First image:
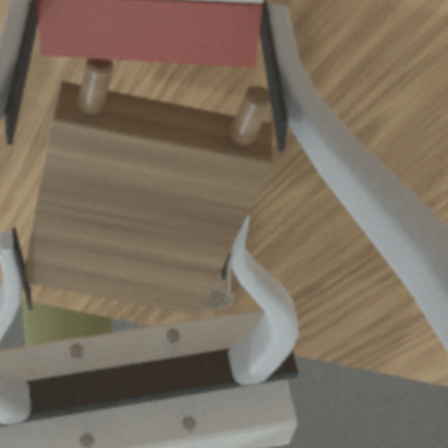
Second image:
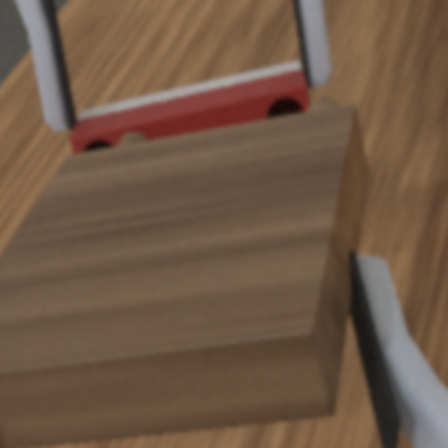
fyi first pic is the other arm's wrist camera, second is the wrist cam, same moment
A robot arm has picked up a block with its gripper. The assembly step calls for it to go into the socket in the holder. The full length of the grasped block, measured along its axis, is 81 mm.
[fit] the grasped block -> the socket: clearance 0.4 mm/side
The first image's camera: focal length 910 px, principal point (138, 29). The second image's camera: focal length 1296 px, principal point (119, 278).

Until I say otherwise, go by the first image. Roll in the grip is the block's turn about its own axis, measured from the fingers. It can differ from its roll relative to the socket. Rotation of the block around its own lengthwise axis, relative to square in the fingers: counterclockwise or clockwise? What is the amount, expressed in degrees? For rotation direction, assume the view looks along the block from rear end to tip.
counterclockwise, 15 degrees

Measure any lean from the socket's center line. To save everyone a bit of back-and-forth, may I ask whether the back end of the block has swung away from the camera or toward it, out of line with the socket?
Away

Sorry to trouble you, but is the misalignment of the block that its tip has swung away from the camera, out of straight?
No

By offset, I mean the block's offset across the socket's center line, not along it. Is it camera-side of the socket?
Yes.

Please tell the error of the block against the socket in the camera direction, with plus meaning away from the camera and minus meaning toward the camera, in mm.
-1.4 mm

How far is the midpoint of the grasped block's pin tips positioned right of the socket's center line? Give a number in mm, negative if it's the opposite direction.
+6.4

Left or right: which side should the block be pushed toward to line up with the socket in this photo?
left

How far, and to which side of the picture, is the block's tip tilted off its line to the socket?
11° to the right

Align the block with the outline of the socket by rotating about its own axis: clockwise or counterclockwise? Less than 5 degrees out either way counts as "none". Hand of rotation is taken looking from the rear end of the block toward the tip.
none

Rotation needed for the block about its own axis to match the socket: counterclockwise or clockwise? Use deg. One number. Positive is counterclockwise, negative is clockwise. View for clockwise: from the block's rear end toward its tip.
-1
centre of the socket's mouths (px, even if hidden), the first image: (148, 48)
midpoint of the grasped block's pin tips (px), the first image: (180, 77)
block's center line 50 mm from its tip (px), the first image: (134, 215)
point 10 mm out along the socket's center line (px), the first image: (148, 87)
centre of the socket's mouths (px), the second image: (191, 136)
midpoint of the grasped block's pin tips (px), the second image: (227, 129)
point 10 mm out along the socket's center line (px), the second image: (190, 150)
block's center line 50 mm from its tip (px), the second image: (170, 270)
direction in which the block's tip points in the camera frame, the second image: [0.22, -0.47, 0.85]
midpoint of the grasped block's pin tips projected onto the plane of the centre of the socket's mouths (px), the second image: (227, 121)
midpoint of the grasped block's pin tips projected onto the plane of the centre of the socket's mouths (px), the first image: (181, 54)

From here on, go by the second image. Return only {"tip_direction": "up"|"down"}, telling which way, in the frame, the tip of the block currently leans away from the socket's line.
{"tip_direction": "up"}

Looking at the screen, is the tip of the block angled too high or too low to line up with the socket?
Too high
